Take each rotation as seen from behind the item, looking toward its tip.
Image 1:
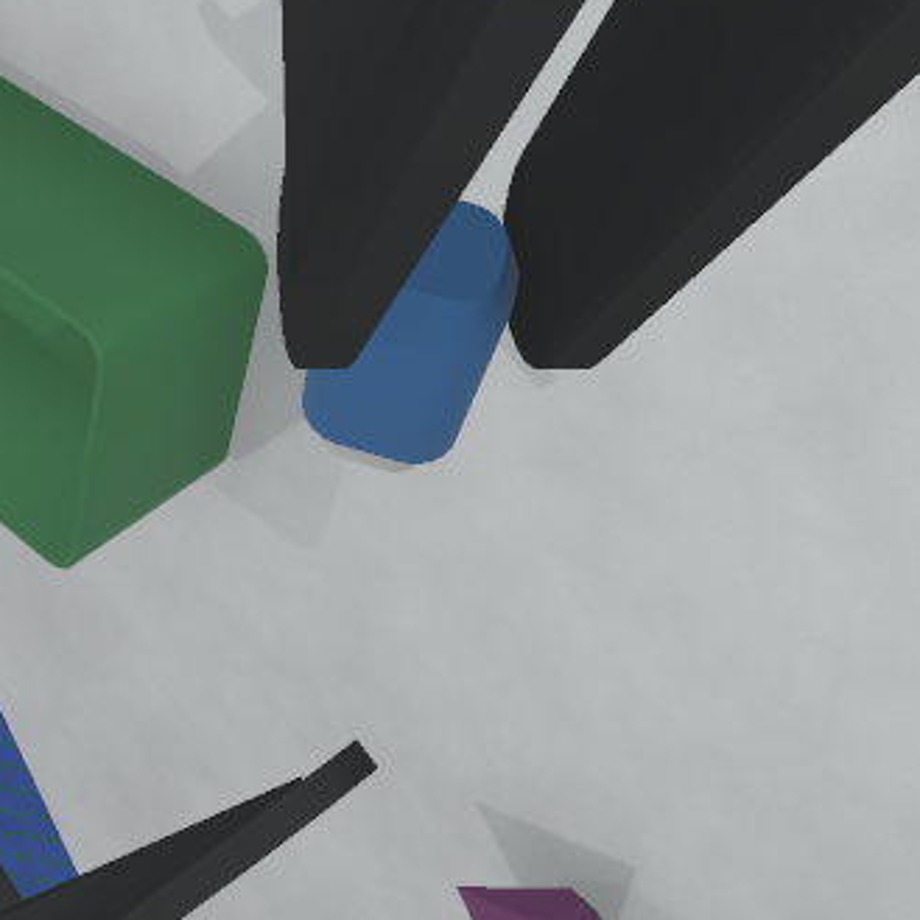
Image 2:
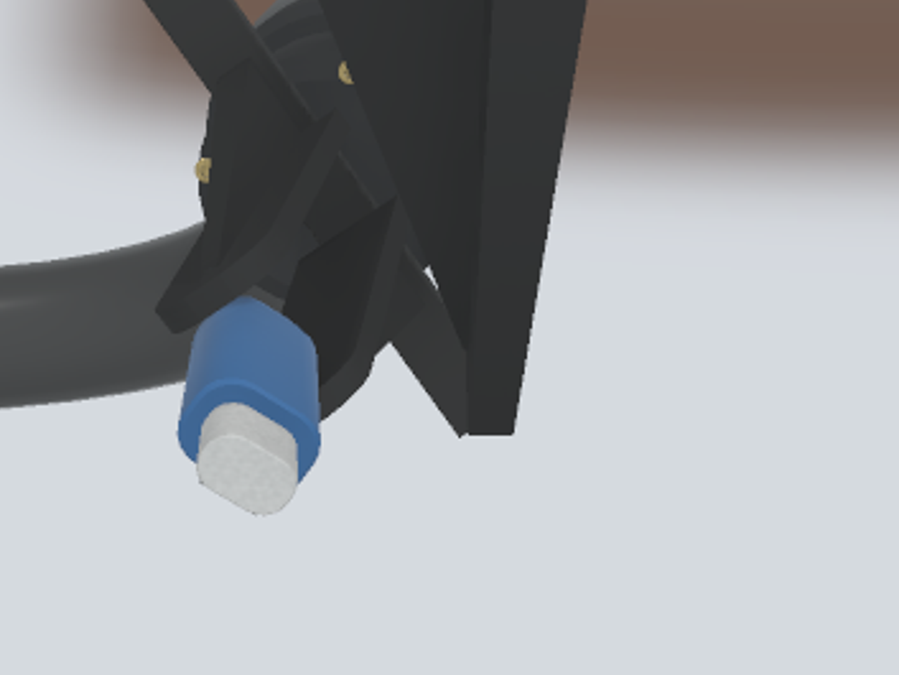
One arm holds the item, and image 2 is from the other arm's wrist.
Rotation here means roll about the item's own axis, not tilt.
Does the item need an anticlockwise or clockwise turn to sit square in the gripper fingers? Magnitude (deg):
20° anticlockwise
